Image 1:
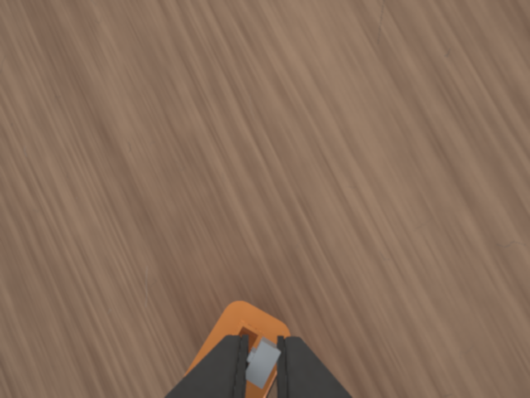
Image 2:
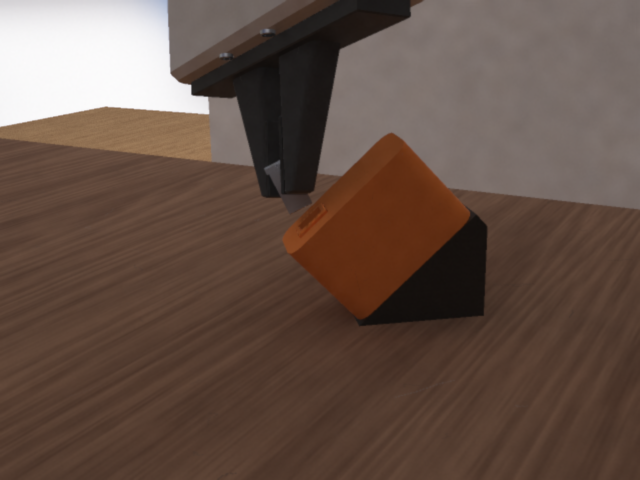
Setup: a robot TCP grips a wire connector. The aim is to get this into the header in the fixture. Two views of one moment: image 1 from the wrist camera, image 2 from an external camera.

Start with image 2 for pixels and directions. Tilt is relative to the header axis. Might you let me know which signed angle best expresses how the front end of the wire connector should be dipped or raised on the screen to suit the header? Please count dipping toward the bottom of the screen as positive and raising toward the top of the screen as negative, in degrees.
-19°
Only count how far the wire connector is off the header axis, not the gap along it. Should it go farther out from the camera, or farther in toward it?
Farther in toward the camera, 8 mm.
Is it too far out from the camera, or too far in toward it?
Too far out from the camera, 8 mm.
